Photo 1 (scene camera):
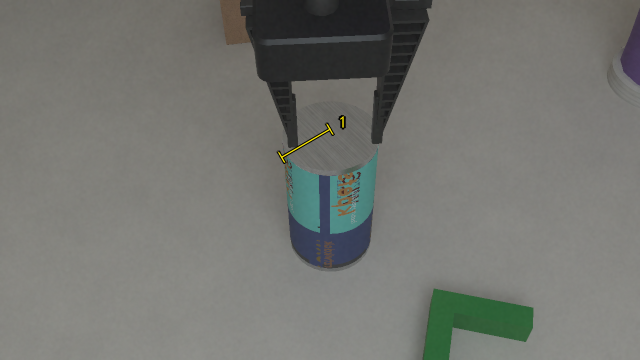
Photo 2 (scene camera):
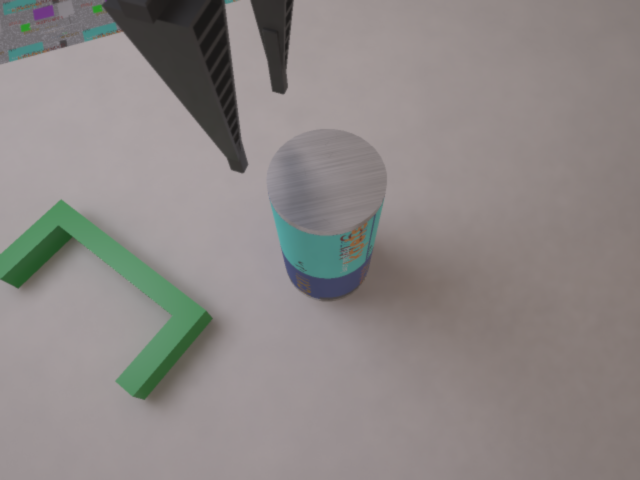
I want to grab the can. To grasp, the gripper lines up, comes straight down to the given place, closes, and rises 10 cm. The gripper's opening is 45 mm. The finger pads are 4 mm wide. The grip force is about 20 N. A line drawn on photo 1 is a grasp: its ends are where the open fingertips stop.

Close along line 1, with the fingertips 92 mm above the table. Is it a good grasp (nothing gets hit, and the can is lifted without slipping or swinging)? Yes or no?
No

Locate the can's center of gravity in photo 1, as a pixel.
(330, 190)
